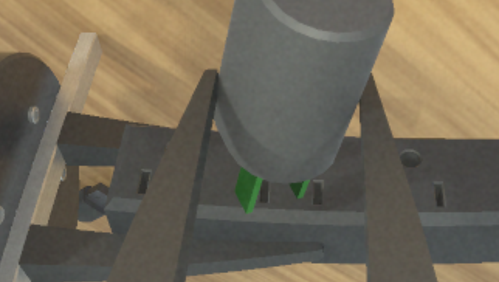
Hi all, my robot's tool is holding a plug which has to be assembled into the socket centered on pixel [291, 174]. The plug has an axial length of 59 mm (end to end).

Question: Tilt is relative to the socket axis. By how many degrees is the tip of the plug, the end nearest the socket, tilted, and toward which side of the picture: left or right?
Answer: 11.5° to the left
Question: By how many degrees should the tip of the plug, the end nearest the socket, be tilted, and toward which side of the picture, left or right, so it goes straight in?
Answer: 11.5° to the right
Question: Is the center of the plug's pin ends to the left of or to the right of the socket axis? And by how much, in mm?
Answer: Left, 7.7 mm
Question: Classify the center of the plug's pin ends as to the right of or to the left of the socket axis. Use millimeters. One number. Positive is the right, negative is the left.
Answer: -7.7
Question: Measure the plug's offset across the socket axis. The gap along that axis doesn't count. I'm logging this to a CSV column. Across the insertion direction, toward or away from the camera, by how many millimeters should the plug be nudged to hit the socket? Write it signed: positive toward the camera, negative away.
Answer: -7.5
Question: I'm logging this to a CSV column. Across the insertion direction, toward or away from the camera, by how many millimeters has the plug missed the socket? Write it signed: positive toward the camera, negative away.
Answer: 7.5
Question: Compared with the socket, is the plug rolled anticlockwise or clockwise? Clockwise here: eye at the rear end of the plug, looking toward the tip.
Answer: Anticlockwise
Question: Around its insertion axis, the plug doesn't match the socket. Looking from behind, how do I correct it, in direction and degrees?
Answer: Clockwise by 29.3°
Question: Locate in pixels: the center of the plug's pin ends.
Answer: (258,177)
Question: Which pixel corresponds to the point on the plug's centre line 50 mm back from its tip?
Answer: (308,15)
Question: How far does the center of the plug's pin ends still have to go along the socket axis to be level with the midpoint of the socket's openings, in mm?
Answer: 9.0 mm
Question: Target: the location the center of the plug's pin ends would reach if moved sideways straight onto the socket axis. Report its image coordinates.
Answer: (292,151)
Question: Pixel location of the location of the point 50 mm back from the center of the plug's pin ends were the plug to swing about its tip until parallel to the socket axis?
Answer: (252,10)
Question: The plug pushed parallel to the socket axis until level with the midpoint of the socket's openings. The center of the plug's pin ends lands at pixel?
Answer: (259,199)
